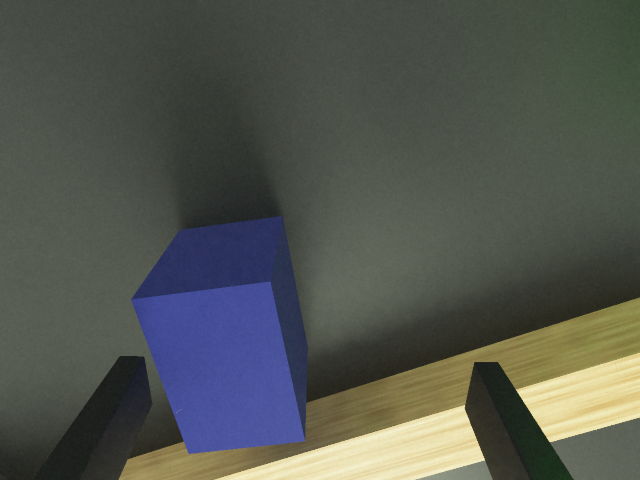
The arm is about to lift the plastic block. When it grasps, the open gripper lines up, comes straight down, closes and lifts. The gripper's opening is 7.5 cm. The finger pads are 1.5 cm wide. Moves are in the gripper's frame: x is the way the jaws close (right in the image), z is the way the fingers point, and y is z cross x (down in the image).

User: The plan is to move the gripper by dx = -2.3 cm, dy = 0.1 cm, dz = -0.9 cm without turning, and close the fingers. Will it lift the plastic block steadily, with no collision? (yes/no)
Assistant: no

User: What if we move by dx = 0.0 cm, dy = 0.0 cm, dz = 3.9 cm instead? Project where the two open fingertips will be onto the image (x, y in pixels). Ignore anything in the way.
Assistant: [191, 294] and [431, 298]

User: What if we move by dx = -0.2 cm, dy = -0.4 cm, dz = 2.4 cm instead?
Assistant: [167, 309] and [436, 314]

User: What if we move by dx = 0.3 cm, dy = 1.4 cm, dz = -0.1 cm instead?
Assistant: [168, 429] and [474, 433]

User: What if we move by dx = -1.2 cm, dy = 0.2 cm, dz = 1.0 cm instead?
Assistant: [114, 359] and [409, 364]
